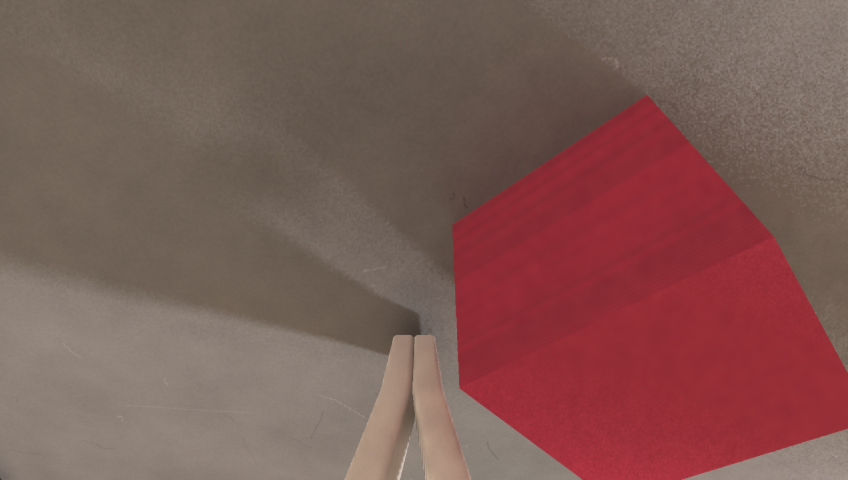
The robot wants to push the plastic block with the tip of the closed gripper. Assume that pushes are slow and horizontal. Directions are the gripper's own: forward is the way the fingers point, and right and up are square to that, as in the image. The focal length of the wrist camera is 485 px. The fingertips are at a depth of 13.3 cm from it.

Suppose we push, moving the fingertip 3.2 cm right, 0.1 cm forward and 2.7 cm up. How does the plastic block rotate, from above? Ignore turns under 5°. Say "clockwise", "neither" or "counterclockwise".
neither
